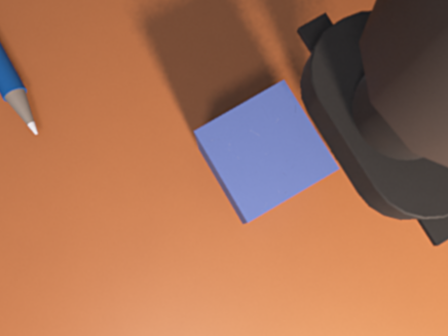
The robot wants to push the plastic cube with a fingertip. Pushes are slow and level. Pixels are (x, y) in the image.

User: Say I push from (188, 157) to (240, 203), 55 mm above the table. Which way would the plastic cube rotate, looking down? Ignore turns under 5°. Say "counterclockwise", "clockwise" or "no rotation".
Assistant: counterclockwise
